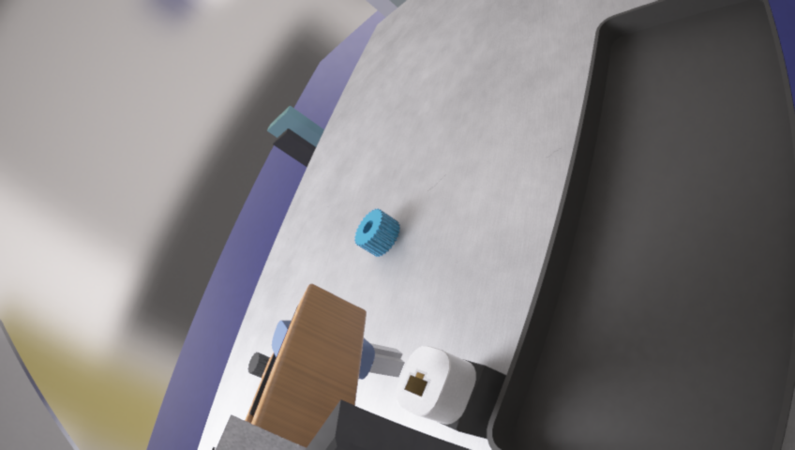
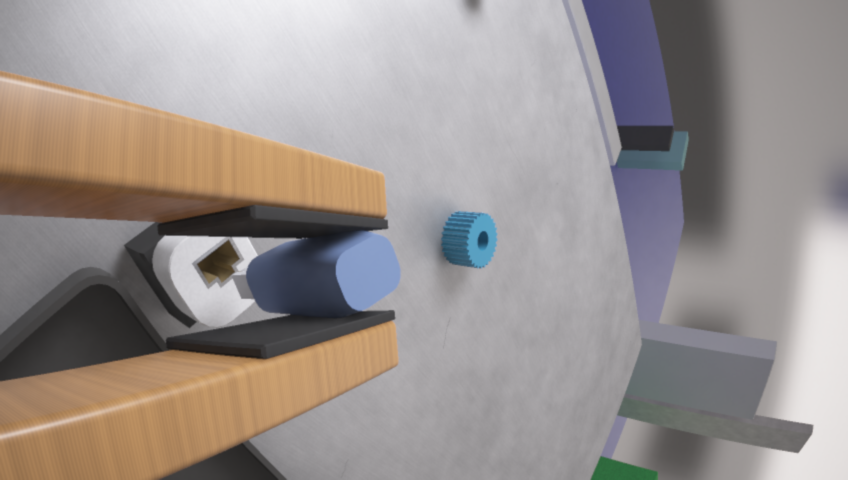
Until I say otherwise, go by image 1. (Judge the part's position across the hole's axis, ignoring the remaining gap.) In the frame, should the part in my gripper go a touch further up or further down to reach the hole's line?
down
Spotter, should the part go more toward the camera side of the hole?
Yes
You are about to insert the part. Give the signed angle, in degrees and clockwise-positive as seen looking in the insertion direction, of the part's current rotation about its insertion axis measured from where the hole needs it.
+12.4°
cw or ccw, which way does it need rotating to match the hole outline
ccw
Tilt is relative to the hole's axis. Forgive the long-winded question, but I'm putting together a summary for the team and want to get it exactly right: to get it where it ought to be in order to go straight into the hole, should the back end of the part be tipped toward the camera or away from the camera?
Toward
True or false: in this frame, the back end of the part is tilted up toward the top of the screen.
False
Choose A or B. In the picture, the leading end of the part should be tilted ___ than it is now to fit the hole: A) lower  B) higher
A
